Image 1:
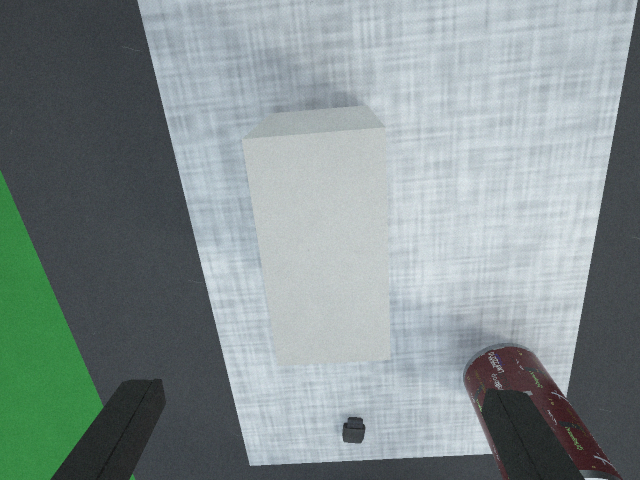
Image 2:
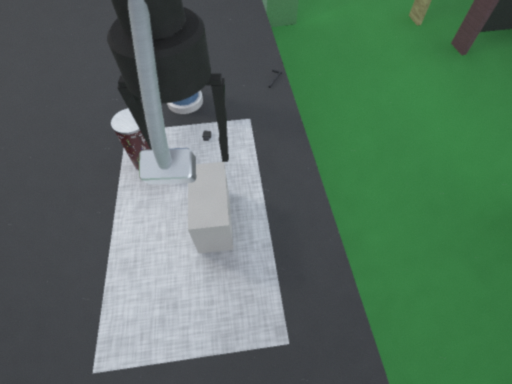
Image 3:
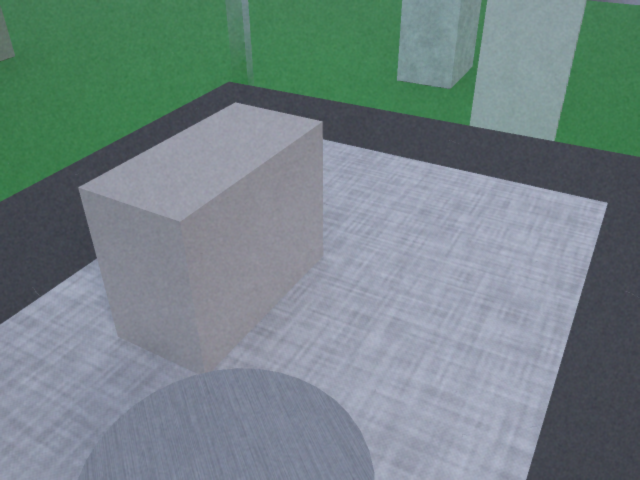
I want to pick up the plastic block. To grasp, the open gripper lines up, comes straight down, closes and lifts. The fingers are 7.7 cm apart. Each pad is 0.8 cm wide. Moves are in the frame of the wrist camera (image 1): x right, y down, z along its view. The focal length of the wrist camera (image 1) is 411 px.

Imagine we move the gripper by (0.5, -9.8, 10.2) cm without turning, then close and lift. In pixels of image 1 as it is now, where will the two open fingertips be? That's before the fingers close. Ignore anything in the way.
(252, 115) and (410, 118)

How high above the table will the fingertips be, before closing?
7.7 cm

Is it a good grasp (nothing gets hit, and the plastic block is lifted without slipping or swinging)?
No
